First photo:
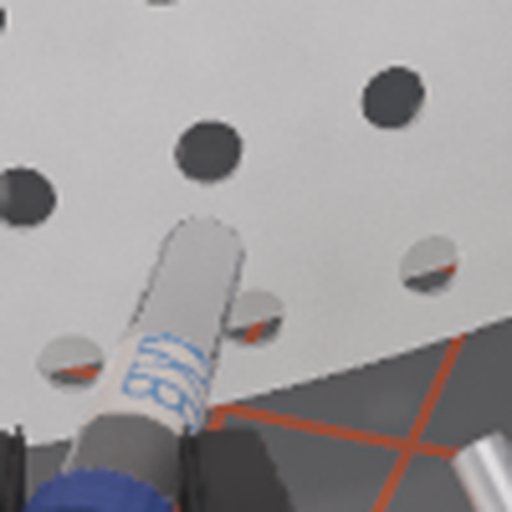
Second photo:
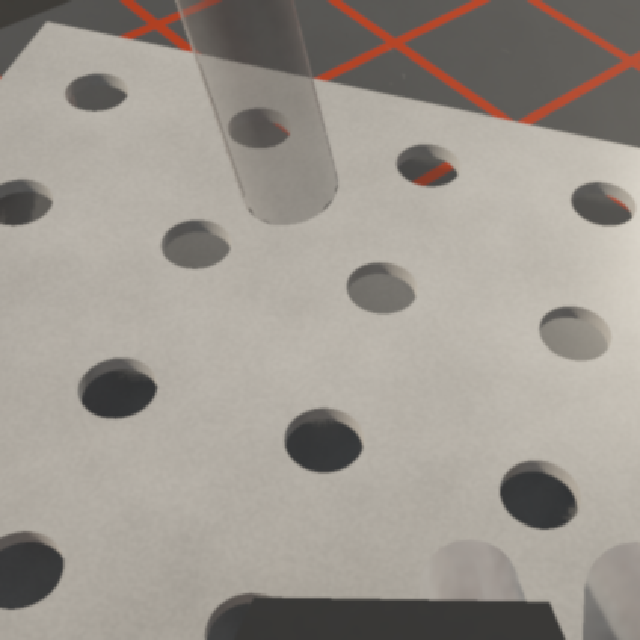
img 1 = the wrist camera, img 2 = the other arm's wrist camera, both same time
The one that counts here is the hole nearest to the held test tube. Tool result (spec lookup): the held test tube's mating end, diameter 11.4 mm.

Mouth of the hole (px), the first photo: (209, 153)
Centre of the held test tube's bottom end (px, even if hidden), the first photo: (203, 252)
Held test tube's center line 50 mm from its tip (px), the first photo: (129, 461)
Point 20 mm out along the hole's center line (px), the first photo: (220, 191)
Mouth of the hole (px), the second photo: (324, 439)
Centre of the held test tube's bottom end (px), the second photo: (292, 197)
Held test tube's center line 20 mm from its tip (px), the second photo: (247, 42)
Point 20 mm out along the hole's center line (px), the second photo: (325, 352)
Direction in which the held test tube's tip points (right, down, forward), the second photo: [0.17, 0.63, 0.76]
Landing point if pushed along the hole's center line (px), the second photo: (297, 426)
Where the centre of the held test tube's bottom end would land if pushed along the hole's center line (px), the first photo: (182, 154)
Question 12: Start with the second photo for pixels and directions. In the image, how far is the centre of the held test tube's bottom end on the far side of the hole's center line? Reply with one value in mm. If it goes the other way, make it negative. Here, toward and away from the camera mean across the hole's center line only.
2
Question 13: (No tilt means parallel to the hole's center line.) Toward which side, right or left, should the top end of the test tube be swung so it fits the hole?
right
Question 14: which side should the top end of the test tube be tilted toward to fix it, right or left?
right
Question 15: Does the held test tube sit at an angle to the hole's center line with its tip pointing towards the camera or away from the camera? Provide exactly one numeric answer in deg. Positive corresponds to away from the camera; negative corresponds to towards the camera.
-4
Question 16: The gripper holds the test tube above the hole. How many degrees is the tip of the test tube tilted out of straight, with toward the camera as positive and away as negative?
+4°
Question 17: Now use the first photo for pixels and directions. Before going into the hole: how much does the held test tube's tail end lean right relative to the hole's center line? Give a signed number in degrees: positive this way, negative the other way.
-13
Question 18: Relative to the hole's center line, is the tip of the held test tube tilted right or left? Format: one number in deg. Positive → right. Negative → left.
13
